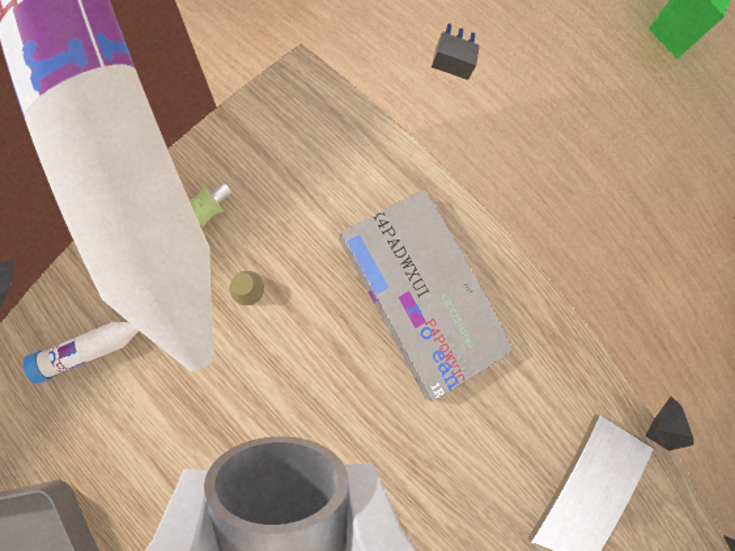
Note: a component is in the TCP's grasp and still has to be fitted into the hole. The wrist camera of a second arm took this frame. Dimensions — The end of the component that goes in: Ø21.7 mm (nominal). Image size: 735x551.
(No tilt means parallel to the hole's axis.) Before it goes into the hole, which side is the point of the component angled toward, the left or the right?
It's angled toward the right.

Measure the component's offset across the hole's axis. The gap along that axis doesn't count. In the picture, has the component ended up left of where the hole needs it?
Yes

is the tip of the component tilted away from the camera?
no

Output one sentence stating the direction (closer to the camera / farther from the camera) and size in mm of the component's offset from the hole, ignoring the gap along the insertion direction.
The component is 9.5 mm farther from the camera.
